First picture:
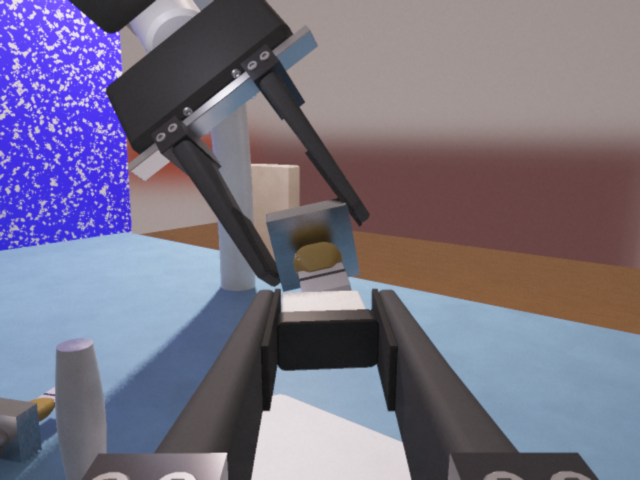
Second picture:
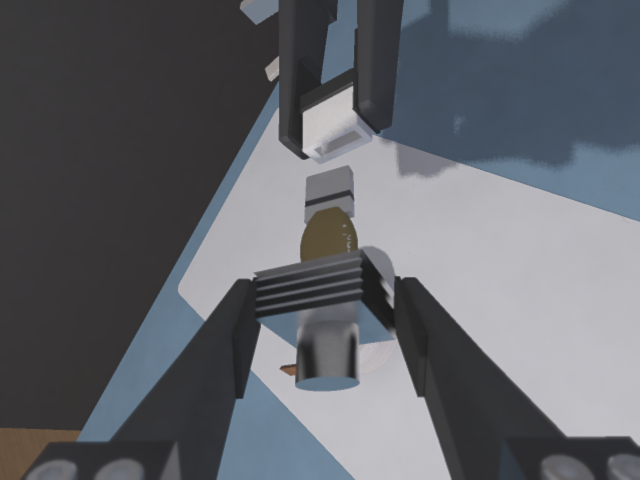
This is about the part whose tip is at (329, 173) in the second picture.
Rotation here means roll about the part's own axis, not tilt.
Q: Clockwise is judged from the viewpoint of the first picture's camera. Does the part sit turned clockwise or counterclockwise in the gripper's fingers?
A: Clockwise

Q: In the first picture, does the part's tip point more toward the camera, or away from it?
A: Toward
